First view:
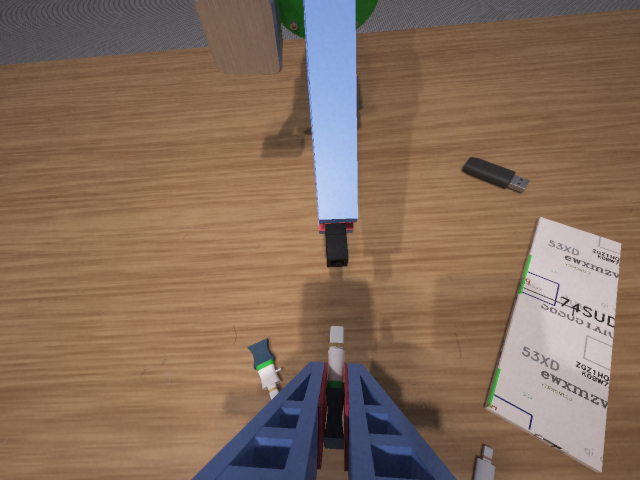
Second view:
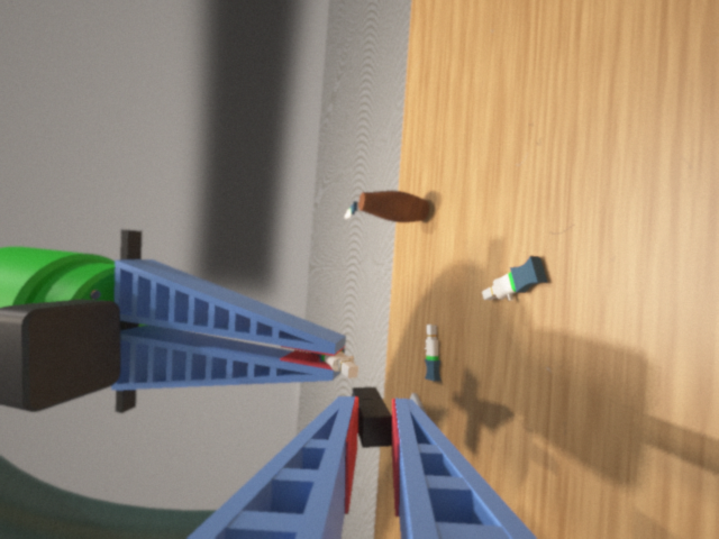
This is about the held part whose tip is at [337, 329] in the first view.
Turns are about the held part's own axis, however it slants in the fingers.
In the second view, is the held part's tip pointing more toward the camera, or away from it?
Toward
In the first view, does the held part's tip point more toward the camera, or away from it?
Away
